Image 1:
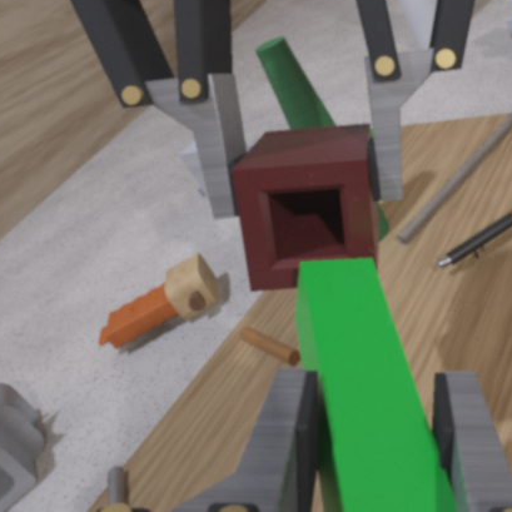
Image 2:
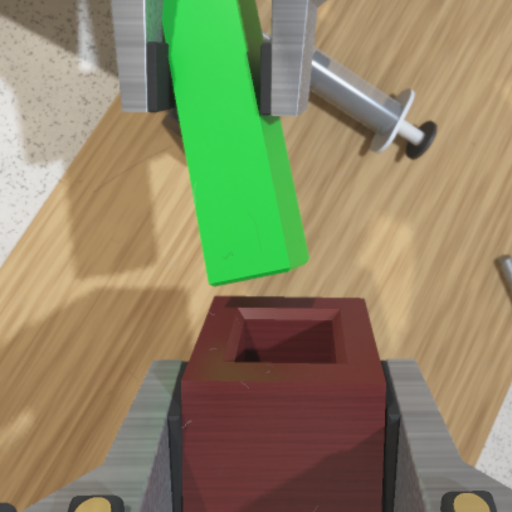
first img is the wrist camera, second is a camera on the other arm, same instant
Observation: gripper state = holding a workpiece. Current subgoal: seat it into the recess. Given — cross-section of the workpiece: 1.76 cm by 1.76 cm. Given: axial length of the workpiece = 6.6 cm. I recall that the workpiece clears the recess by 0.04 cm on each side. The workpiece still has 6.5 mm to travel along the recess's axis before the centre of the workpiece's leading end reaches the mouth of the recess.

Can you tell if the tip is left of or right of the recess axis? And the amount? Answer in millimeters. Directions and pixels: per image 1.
9.7 mm right

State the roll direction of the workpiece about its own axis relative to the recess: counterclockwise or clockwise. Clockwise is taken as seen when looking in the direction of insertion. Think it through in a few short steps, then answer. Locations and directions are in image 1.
Across its tip, its midline runs from [300, 286] to [363, 282]
Matched to the recess, that would run from [300, 291] to [363, 277]
So it's rolled about 12° clockwise
Final answer: Clockwise

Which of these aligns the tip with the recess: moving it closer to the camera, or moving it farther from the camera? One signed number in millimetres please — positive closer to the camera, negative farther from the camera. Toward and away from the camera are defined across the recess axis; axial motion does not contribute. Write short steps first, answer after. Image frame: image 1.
Image 1: tip at [332, 284], recess at [306, 227]
Image 2: tip at [262, 274], recess at [287, 332]
Let g be the gap along the axis, d the offset away from image 1's camera, and s the offset to the right in image 1
s ≈ 9.7 mm
In image 1 it looks 11.4 mm out along the axis: 0.42 g + 0.91 d - 0.07 s = 11.4
In image 2 it looks 11.7 mm out along the axis: 0.89 g + 0.42 d + 0.16 s = 11.7
Solving: g = 6.6 mm, d = 10.2 mm
Final answer: 10.2

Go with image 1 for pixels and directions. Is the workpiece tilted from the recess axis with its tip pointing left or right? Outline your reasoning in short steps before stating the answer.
Tip at [332, 284]
50 mm back along its center line: [381, 489]
If it were straight, that would be at [304, 440]
The difference has a component of 90.9 px right
At about 5.93 px/mm, that's 90.9 / 5.93 = 15.3 mm
Its tail end leans asin(15.3 / 50) = 18° that way, so its tip points left
Final answer: Left

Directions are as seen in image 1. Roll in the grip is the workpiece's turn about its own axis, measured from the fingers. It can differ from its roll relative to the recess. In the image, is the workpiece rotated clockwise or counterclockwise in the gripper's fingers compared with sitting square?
clockwise

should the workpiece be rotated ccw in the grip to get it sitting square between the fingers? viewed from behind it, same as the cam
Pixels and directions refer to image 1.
yes

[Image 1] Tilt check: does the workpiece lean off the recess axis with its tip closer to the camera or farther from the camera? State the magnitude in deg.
12 degrees closer

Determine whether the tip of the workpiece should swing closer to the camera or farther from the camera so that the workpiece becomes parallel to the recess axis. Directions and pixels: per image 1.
Farther
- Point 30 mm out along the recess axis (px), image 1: [286, 287]
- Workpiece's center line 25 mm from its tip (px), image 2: [240, 161]
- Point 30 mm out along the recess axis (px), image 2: [288, 180]
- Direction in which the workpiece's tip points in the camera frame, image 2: [0.21, 0.96, -0.17]
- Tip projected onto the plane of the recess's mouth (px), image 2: [262, 303]
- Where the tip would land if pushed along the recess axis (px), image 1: [334, 272]

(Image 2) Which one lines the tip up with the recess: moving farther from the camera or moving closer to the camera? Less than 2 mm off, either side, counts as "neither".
Closer

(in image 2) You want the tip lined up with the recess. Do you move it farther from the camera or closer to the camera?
Closer
